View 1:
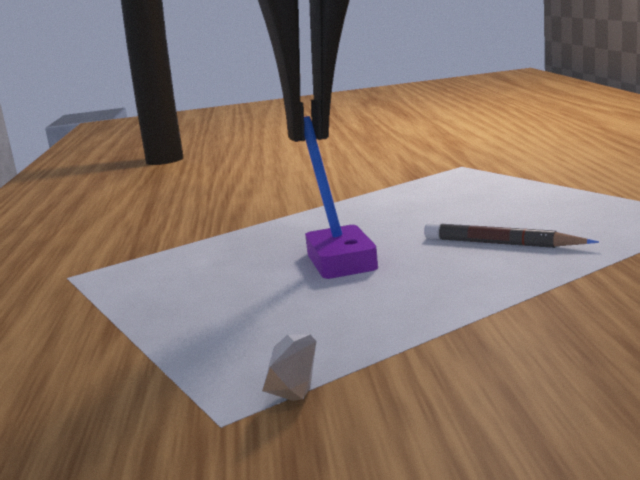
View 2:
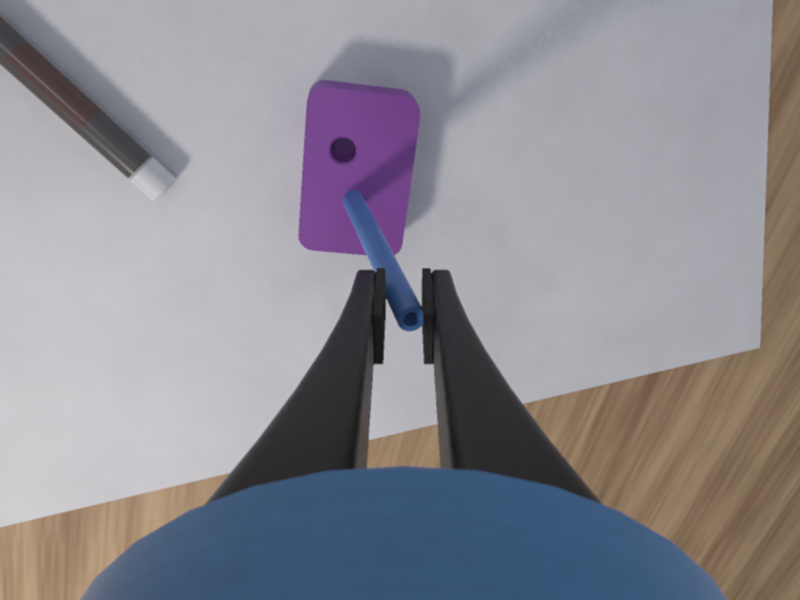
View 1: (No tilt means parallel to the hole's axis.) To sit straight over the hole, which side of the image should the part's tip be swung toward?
Left
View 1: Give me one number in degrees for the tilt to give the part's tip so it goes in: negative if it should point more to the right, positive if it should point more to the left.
+9°
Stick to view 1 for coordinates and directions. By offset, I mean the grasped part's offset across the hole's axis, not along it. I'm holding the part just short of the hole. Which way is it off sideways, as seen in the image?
Left.
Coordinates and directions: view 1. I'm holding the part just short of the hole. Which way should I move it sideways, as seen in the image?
Right.
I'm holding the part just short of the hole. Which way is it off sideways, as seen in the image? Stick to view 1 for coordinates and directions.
Left.
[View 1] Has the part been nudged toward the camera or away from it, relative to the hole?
Away from it
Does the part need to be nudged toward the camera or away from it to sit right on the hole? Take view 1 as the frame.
Toward it
